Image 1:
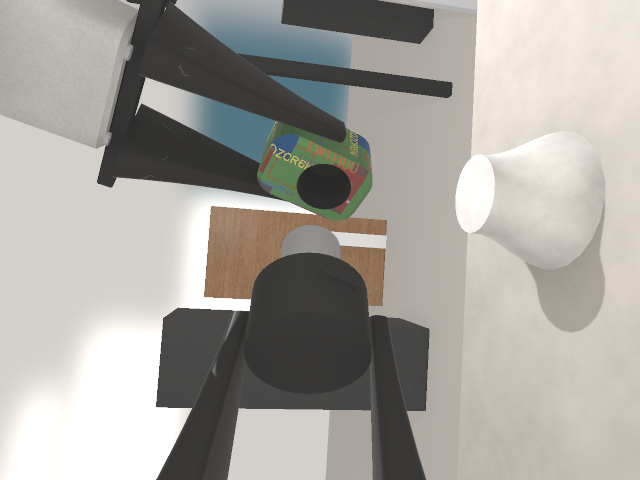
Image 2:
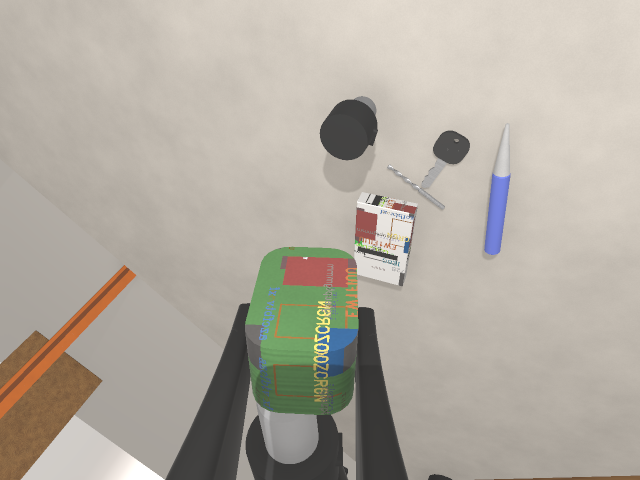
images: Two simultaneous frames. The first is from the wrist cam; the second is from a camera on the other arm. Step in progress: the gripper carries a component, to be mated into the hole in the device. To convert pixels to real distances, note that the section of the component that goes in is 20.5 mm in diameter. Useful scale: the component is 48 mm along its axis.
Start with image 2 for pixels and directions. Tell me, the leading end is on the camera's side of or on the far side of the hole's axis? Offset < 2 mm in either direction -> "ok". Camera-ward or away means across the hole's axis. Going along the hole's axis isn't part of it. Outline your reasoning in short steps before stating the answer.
Image 2: leading end at (285, 397), hole at (307, 347)
Image 1: leading end at (311, 247), hole at (323, 187)
Let g be the gap along the axis, d the offset away from image 2's camera, and s the offset to the right in image 2
s ≈ -8.1 mm
In image 2 it looks 17.1 mm out along the axis: 0.67 g - 0.74 d - 0.03 s = 17.1
In image 1 it looks 21.4 mm out along the axis: 0.56 g + 0.43 d - 0.71 s = 21.4
Solving: g = 26.8 mm, d = 1.5 mm
Answer: ok
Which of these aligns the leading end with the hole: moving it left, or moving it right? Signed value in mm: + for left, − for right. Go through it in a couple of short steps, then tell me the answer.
Leading end at (285, 397), hole at (307, 347)
Gap along the axis ≈ 26.8 mm
Pushed straight in, it lands at (281, 344)
Its miss has a component of 25.7 px left
Scale that way ≈ 3.15 px/mm
Offset = 25.7 / 3.15 = 8.2 mm
Answer: -8.2
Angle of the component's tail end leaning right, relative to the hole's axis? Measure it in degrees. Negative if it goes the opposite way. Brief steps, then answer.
Leading end at (285, 397)
30 mm back along its center line: (293, 445)
If it were straight, that would be at (288, 446)
The difference has a component of 5.2 px right
At about 2.58 px/mm, that's 5.2 / 2.58 = 2.0 mm
Its tail end leans asin(2.0 / 30) = 4° that way, so its leading end points left
Answer: 4
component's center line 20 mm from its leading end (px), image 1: (310, 286)
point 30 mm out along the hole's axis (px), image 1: (320, 237)
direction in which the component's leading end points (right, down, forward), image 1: [0.01, -0.61, 0.80]
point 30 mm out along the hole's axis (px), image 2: (308, 406)
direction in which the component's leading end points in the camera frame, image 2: [-0.06, -0.82, -0.57]
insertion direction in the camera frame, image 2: [0.00, -0.83, -0.56]
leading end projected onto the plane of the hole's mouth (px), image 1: (315, 203)
